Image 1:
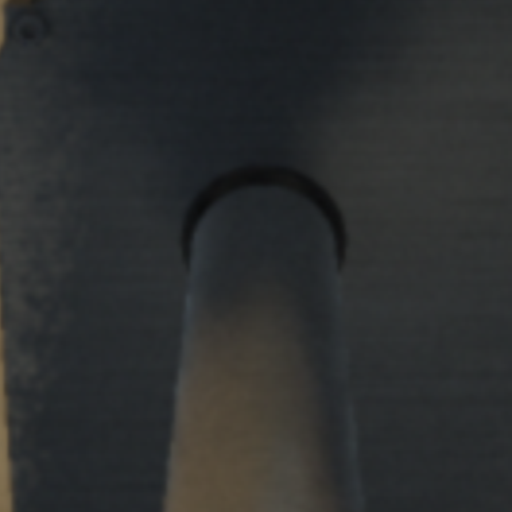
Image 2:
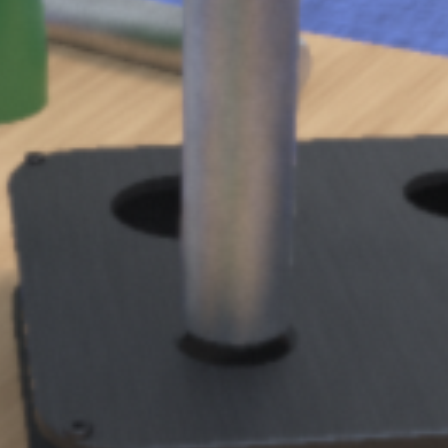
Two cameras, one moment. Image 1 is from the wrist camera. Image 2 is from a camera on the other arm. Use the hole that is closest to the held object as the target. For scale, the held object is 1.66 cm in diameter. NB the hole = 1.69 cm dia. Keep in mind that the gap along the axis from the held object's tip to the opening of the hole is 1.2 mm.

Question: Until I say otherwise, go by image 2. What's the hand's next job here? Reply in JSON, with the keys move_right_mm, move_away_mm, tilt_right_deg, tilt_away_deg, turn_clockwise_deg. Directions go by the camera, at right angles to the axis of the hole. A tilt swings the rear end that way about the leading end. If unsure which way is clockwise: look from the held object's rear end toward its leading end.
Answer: {"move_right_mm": 0.0, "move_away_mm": 0.0, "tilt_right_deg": 0, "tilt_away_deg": 0, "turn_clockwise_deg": 0}
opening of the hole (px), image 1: (263, 241)
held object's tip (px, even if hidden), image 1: (263, 246)
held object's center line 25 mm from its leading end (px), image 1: (263, 340)
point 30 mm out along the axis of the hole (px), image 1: (263, 356)
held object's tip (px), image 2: (235, 330)
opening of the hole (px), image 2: (234, 337)
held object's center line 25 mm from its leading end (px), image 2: (238, 179)
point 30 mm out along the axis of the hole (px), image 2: (238, 155)
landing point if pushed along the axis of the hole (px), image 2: (235, 337)
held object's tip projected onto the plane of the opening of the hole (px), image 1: (263, 242)
